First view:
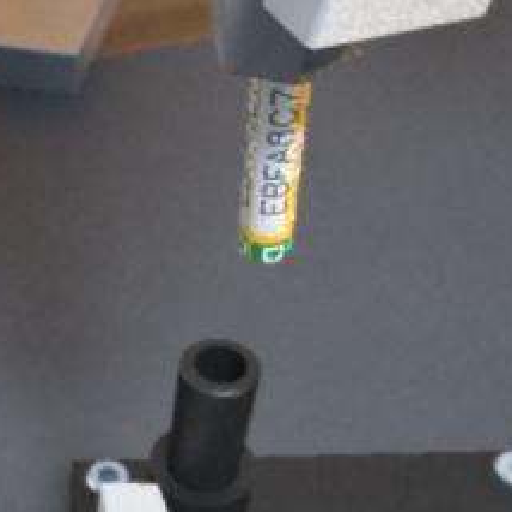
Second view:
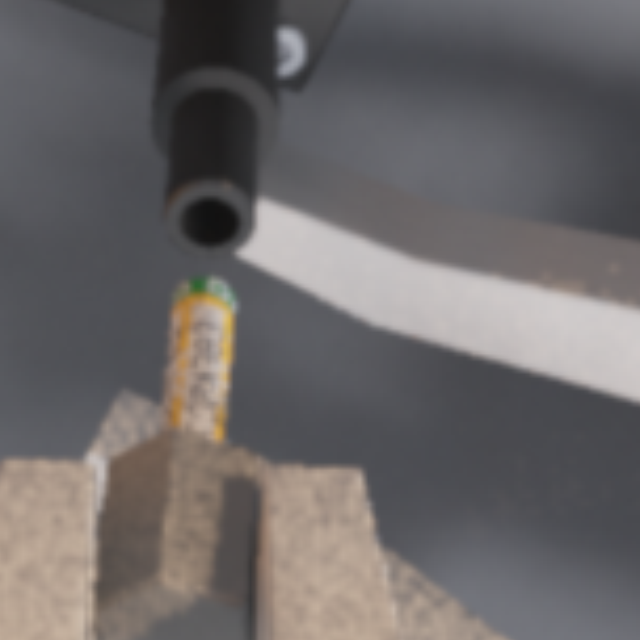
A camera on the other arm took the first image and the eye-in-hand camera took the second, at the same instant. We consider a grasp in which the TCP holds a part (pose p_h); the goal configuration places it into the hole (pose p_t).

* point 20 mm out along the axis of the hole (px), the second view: x=203, y=358
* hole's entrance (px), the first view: x=220, y=364
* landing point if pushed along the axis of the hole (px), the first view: x=242, y=356
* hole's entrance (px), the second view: x=210, y=222
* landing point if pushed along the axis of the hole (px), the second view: x=209, y=198
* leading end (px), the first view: x=263, y=249
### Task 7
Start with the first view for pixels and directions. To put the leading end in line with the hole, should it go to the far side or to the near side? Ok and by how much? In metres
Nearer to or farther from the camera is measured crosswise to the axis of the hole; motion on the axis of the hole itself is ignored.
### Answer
0.0017 m to the near side
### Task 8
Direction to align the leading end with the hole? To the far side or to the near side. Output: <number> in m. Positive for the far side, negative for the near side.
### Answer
-0.0017
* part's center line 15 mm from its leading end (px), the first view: x=277, y=115
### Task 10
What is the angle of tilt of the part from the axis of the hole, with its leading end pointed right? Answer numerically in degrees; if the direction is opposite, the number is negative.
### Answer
4.4
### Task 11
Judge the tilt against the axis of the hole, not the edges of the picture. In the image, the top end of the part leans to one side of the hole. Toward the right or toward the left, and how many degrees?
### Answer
Toward the left, 4.4°
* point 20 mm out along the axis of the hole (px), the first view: x=248, y=214
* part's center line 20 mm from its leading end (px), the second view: x=188, y=465
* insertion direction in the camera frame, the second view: [0.04, -0.65, 0.76]
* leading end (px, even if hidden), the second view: x=204, y=295
